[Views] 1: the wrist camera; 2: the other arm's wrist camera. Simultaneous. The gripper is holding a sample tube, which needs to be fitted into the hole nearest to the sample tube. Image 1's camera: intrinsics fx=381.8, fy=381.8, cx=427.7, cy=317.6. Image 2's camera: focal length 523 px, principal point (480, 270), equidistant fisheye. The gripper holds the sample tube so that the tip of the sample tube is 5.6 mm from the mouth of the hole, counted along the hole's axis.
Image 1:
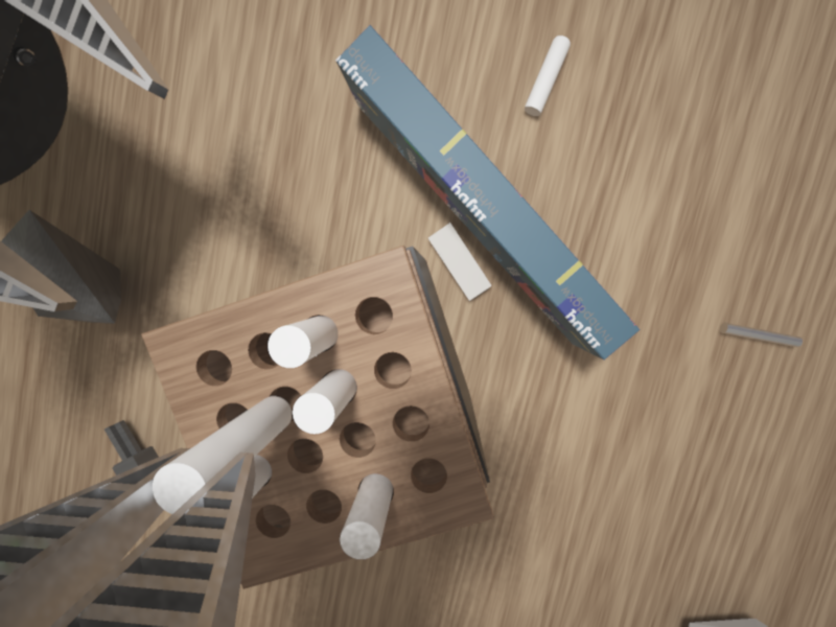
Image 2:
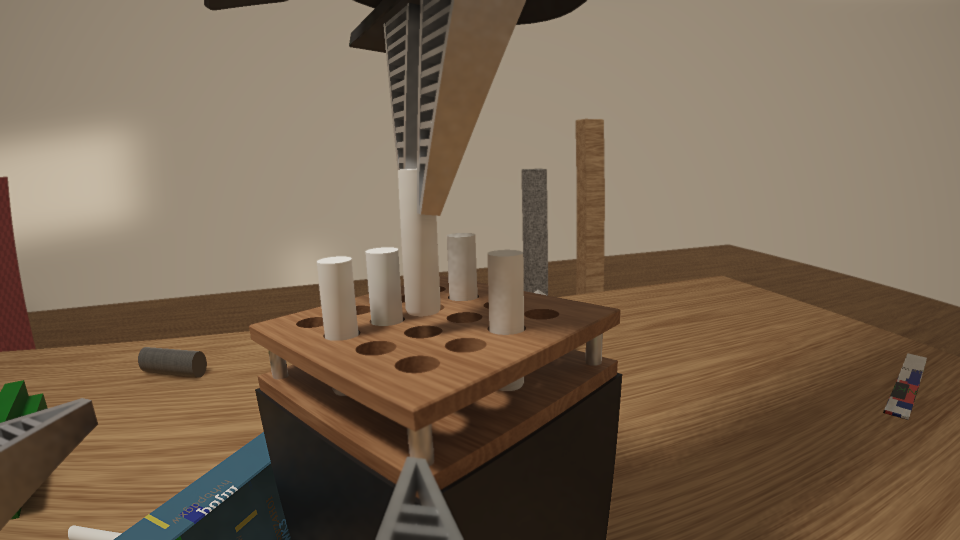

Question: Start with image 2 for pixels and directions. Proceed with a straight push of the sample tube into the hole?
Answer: Yes. It's lined up and straight, so guide it straight in.
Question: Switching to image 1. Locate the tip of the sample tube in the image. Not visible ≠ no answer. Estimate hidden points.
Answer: (276, 412)
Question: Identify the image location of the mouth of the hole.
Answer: (285, 404)
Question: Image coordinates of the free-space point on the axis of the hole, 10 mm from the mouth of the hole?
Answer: (269, 417)
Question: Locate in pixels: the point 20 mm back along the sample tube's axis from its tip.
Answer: (234, 445)
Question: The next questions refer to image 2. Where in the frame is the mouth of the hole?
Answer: (423, 331)
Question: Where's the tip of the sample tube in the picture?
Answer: (423, 311)
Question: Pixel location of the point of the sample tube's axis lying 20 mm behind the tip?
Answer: (419, 235)
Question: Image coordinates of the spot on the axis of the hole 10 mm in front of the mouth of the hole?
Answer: (420, 295)
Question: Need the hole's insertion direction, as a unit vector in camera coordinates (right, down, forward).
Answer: [0.03, 0.98, 0.22]
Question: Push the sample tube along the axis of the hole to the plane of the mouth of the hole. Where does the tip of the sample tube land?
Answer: (424, 331)
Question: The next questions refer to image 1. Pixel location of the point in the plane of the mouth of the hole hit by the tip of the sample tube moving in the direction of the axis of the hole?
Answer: (284, 405)
